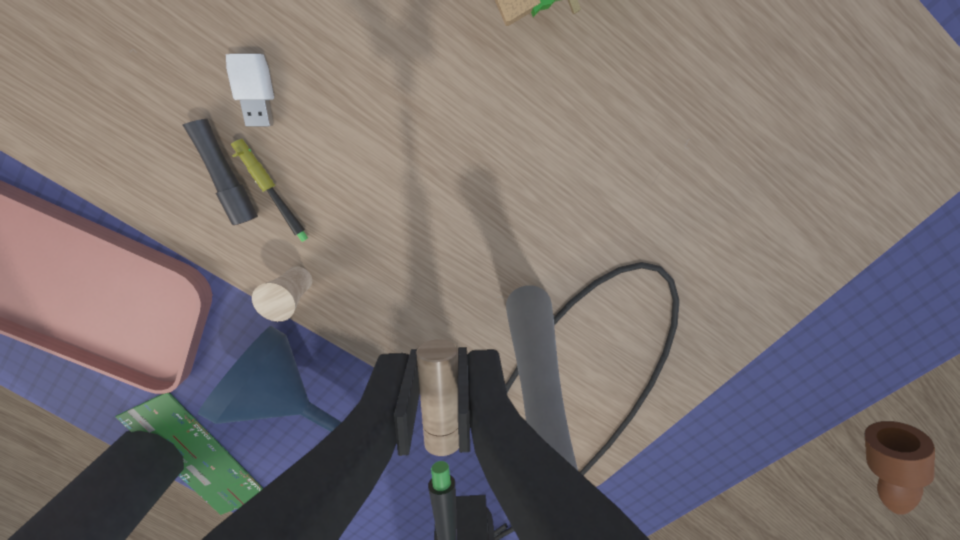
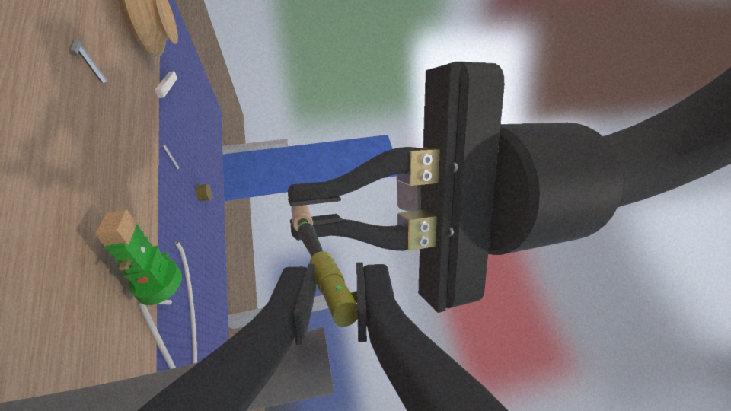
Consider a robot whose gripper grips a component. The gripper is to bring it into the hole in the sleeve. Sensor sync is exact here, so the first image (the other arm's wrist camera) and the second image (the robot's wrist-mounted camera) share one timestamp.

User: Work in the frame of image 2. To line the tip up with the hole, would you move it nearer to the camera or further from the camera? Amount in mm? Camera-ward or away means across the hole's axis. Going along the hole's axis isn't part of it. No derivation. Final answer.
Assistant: Further, 1.0 mm
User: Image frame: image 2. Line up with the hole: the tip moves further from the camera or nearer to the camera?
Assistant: Further
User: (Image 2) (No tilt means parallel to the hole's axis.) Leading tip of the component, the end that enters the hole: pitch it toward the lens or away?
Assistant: Away
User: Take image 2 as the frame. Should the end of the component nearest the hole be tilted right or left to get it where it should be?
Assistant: right
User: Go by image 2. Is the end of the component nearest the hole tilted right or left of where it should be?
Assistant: left
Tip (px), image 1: [439, 467]
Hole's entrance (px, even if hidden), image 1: [443, 442]
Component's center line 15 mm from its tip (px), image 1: [445, 519]
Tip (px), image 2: [304, 226]
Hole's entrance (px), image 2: [302, 223]
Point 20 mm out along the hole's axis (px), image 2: [306, 241]
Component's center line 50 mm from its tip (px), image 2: [337, 296]
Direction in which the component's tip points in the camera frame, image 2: [-0.34, -0.28, 0.90]
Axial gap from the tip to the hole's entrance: 6.9 mm
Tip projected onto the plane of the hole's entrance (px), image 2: [303, 221]
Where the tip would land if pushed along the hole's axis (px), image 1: [438, 443]
